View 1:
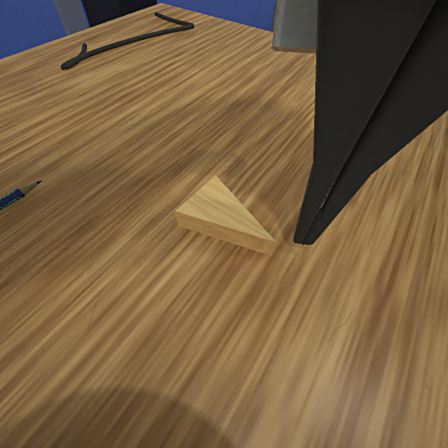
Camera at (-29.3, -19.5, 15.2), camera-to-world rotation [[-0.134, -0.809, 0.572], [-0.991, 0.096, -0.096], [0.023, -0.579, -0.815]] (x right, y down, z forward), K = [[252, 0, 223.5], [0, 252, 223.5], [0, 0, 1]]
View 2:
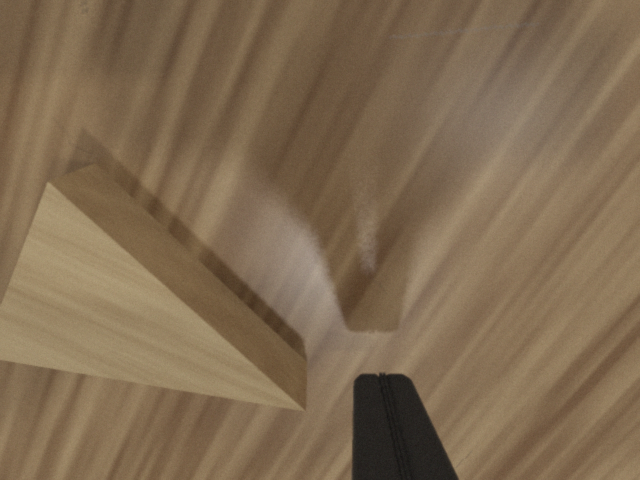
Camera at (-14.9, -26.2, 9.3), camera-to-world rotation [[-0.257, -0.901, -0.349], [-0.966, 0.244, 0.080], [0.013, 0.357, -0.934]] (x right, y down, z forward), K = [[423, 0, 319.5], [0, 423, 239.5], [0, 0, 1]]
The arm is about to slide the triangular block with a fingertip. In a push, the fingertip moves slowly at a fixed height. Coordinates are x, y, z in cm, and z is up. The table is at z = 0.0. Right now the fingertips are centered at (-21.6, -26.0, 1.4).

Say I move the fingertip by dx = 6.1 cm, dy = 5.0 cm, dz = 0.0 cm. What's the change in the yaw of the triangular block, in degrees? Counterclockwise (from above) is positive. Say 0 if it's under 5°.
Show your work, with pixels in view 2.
The push goes from (381, 379) to (58, 186).
In view 2, it goes mostly left.
The center of mass is at (136, 304). Projected to the push's height, it's at (127, 315).
The push's line passes above the center of mass.
Pushing left, above the center of mass, turns it counterclockwise.
Answer: 9
